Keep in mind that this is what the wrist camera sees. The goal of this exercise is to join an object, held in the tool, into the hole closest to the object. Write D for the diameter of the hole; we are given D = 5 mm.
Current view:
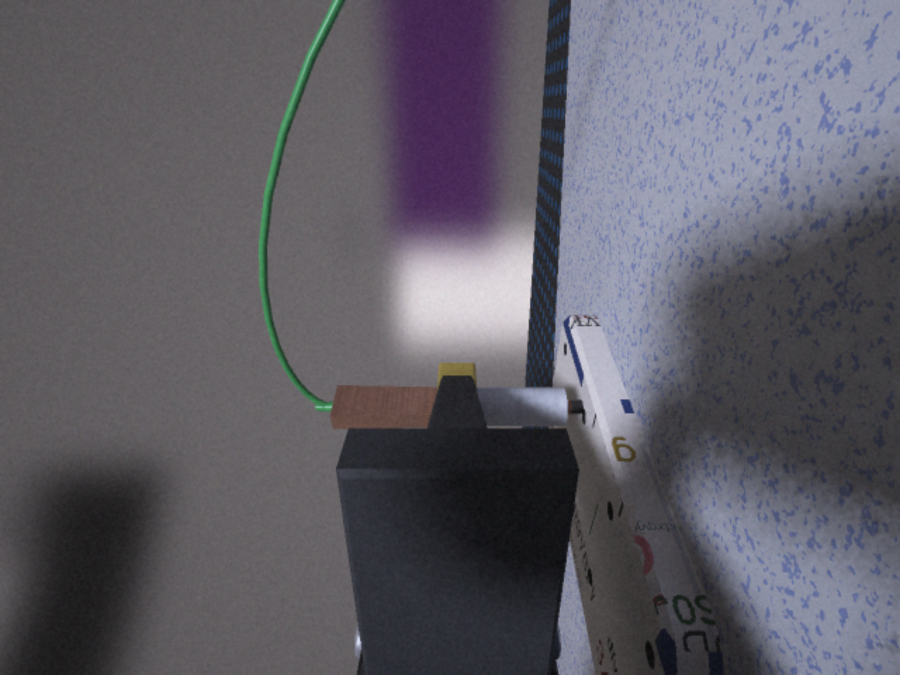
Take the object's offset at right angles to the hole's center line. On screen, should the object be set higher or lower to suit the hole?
lower
